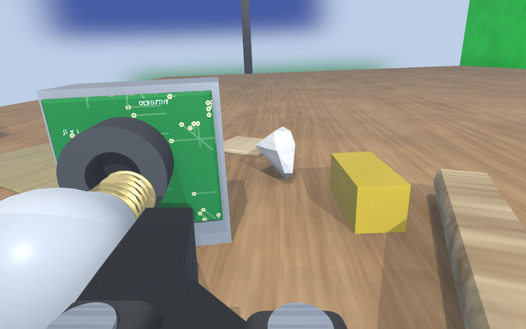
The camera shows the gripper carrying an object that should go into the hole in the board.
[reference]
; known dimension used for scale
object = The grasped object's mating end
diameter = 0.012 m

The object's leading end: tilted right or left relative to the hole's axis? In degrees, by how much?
right, 8°
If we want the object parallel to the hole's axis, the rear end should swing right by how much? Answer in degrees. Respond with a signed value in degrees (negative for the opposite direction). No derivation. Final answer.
8
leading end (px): [129, 195]
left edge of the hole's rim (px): [84, 179]
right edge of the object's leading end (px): [156, 195]
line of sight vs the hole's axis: 27°
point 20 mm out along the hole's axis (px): [80, 215]
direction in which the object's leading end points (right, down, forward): [0.00, -0.32, 0.95]
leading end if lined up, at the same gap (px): [97, 196]
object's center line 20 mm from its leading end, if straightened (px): [96, 246]
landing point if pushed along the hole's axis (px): [141, 176]
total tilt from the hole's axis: 8°
